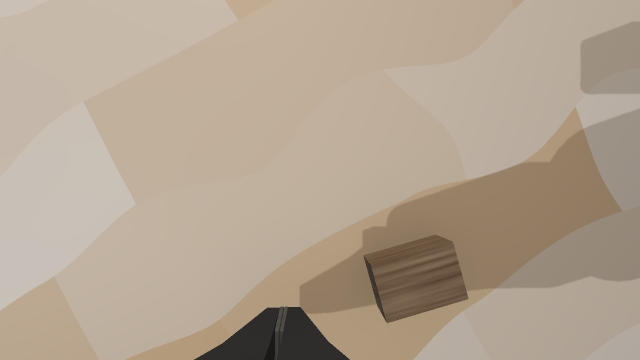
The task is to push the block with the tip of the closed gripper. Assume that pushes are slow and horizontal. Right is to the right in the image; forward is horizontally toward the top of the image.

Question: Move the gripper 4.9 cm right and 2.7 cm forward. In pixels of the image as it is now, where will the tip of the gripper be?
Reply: (399, 256)

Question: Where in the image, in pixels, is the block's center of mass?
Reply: (412, 275)

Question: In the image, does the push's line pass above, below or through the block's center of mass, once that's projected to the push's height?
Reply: Above it

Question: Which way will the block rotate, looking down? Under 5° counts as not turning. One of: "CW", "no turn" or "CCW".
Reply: CW
